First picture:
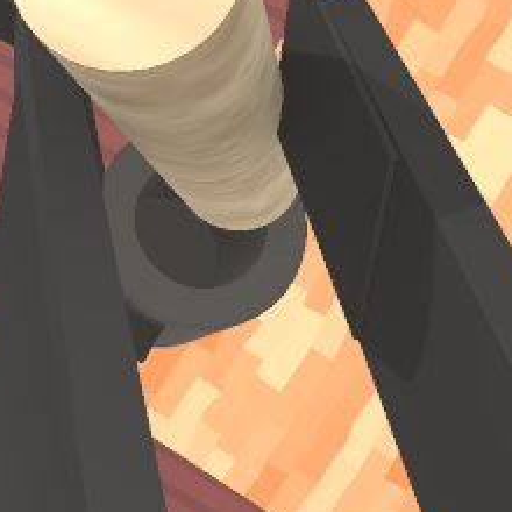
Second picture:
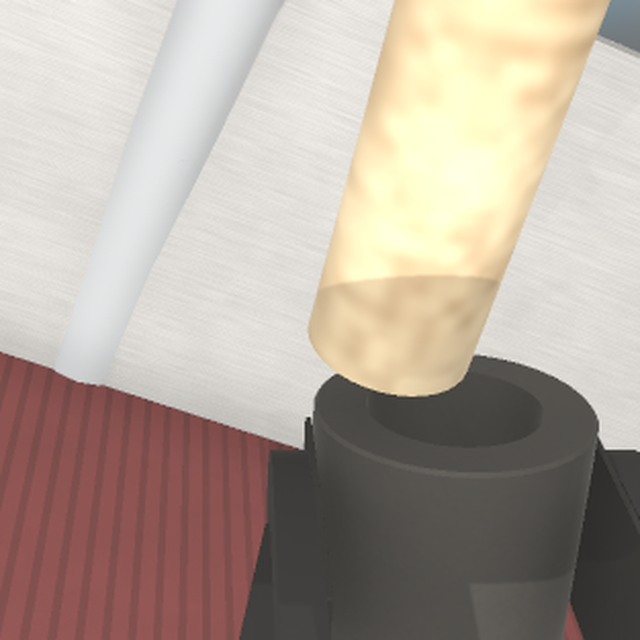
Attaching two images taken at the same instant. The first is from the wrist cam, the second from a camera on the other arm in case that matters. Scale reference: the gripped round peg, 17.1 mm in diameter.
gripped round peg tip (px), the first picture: (237, 167)
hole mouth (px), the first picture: (201, 221)
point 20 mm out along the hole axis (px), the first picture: (230, 198)
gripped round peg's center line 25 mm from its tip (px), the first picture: (220, 136)
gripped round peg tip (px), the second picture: (388, 343)
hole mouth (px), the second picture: (454, 406)
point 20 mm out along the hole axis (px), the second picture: (473, 223)
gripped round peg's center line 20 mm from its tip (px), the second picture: (444, 171)
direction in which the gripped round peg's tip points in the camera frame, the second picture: [-0.17, 0.72, 0.67]
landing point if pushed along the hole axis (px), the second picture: (383, 405)
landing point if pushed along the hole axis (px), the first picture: (227, 177)
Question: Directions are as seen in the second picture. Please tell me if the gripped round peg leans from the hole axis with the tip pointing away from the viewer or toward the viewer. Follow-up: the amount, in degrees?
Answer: 12° away
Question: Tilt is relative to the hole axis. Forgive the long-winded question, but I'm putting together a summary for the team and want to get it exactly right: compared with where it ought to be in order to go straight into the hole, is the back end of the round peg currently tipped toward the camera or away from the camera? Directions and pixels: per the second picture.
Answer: Toward
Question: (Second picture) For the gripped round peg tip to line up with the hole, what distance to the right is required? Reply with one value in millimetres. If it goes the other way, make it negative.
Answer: 7.4
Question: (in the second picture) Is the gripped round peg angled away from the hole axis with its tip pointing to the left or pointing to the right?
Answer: left
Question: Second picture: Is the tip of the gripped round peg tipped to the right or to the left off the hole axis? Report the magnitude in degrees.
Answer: 12° left
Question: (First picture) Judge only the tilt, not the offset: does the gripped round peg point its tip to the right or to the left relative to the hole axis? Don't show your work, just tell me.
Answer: right
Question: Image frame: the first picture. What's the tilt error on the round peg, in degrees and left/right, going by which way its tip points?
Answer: 16° right
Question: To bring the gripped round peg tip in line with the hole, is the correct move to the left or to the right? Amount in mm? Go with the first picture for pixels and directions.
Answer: 4.1 mm left
